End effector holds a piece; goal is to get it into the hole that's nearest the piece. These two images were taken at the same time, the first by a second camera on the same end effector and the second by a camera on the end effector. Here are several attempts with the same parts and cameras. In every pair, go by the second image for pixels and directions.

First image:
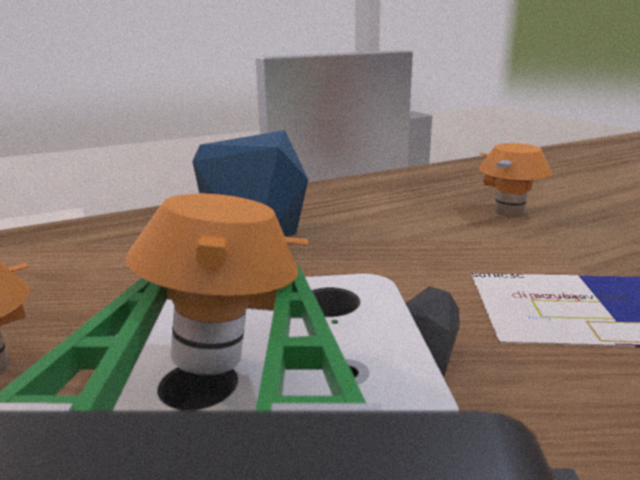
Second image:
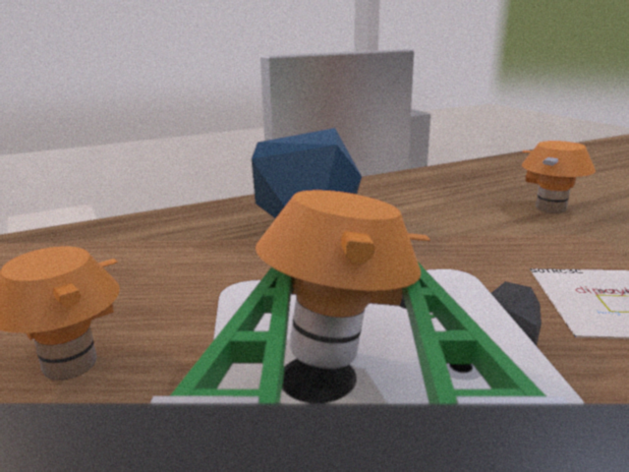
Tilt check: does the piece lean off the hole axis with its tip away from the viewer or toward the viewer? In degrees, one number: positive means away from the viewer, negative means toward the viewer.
-6
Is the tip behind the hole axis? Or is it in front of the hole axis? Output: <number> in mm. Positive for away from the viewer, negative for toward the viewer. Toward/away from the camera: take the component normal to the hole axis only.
5
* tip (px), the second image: (322, 351)
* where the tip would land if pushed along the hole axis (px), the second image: (322, 365)
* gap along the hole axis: 4 mm

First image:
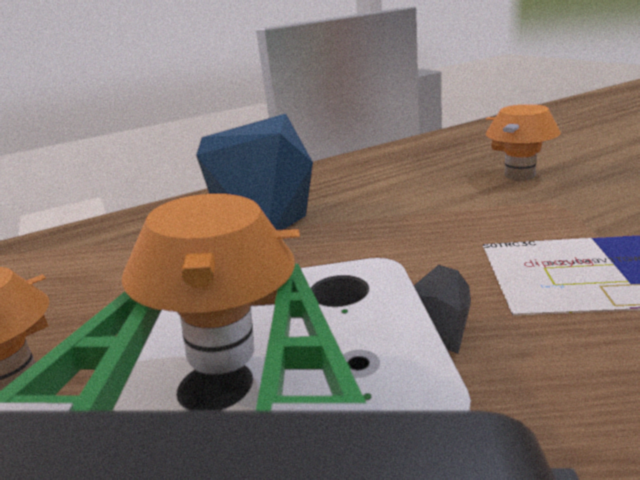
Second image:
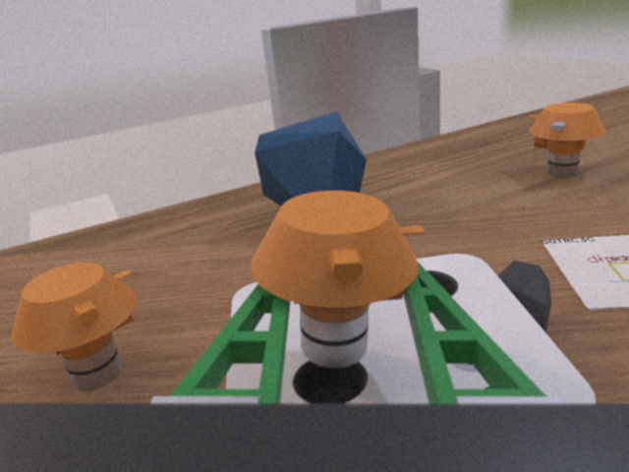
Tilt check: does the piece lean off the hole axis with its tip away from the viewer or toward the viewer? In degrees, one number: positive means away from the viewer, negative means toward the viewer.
0
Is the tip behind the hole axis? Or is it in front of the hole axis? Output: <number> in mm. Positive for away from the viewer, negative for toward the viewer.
5
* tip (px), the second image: (334, 347)
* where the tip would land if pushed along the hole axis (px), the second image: (336, 364)
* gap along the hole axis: 6 mm

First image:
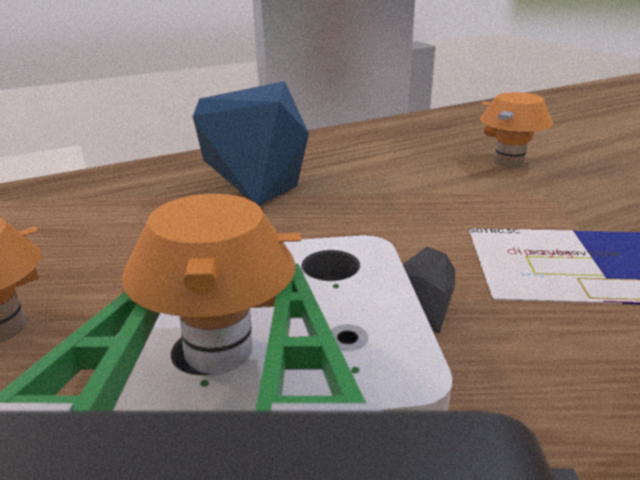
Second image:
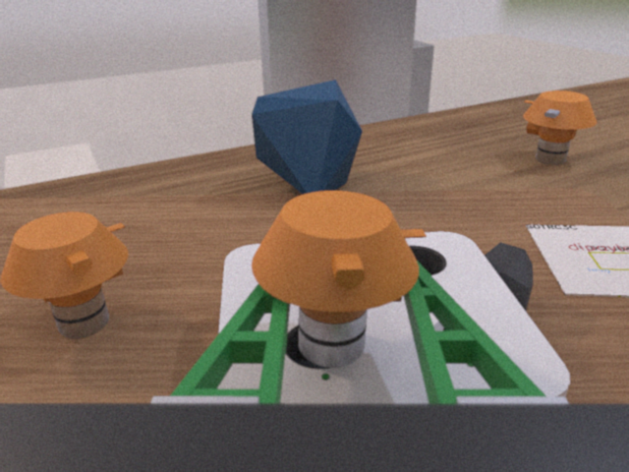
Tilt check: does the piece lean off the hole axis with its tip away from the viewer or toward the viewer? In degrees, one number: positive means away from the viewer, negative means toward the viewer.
-1
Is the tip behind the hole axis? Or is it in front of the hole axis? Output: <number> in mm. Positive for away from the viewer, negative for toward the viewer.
-2
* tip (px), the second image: (331, 345)
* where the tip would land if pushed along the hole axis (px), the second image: (331, 347)
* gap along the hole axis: 0 mm
